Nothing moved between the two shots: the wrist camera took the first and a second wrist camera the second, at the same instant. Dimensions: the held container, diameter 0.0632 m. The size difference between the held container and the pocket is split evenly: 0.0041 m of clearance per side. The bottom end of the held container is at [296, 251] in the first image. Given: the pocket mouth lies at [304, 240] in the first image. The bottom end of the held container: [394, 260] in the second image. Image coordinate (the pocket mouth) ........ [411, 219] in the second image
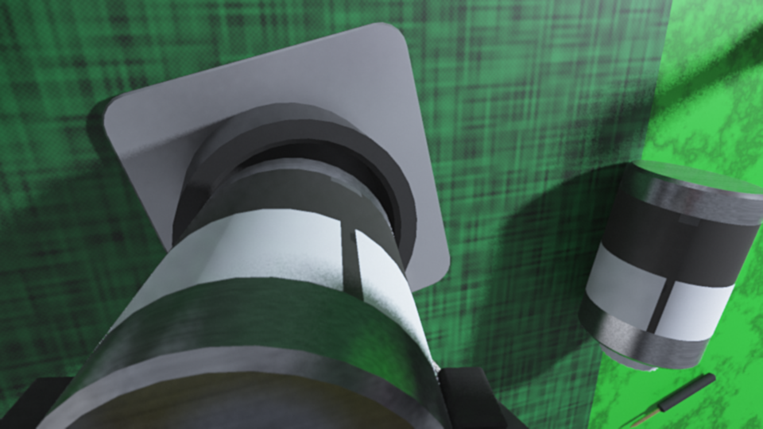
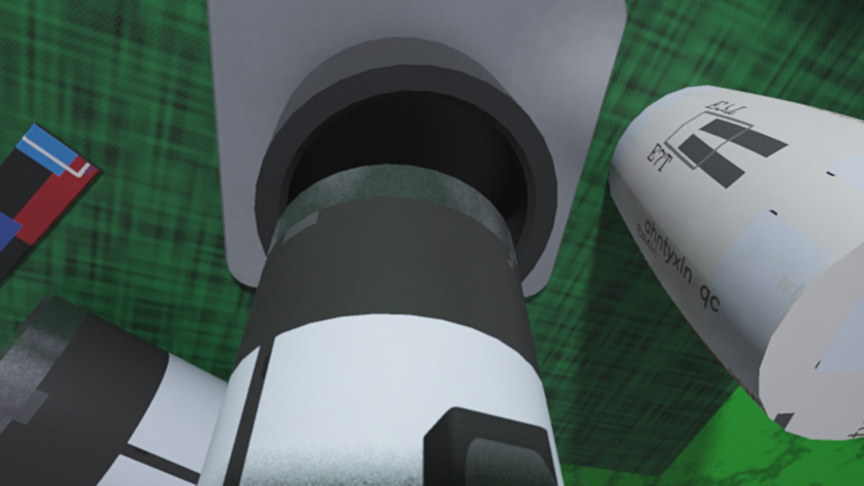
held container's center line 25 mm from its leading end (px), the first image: [290, 290]
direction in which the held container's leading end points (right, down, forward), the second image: [-0.03, -0.67, 0.75]
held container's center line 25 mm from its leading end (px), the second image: [391, 334]
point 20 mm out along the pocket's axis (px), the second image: [417, 255]
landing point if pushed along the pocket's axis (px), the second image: [390, 228]

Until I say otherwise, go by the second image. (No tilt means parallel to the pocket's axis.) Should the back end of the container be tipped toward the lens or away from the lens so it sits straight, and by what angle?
Toward the lens, 10.1°

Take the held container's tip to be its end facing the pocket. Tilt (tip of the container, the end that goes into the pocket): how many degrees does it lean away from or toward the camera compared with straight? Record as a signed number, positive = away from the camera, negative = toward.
-10.1°
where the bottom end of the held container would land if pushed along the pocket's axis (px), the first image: [290, 230]

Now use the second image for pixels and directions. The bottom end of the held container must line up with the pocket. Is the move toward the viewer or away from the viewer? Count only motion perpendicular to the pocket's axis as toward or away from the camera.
toward
